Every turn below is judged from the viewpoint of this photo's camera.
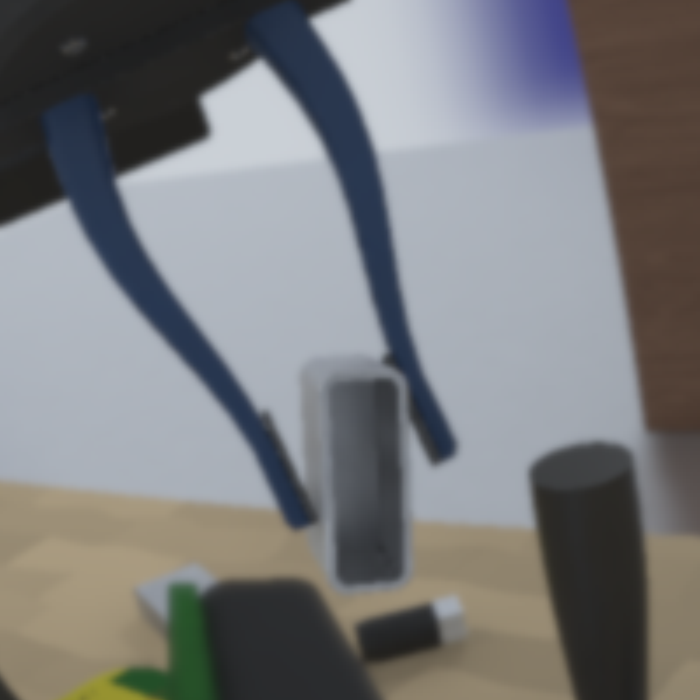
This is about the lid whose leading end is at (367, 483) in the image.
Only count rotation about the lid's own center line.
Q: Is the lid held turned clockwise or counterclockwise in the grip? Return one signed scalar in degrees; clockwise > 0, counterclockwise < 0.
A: 21
